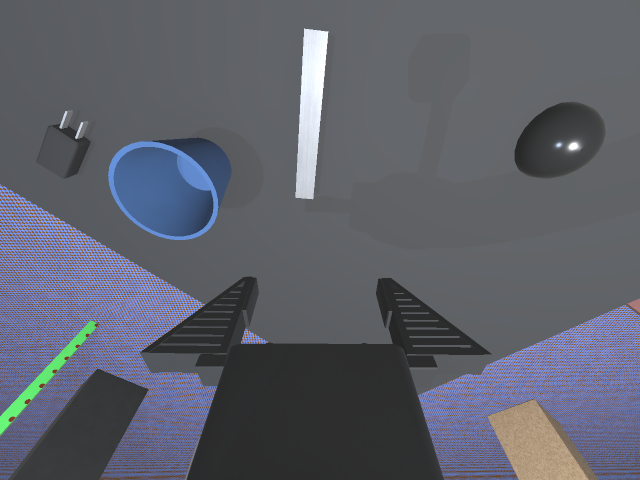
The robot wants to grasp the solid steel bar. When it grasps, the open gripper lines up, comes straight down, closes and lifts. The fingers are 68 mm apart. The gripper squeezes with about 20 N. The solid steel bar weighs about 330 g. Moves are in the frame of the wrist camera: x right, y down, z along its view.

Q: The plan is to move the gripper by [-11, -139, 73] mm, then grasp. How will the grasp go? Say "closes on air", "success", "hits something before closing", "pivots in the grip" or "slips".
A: success

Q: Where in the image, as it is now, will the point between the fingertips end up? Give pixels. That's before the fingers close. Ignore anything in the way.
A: [305, 107]
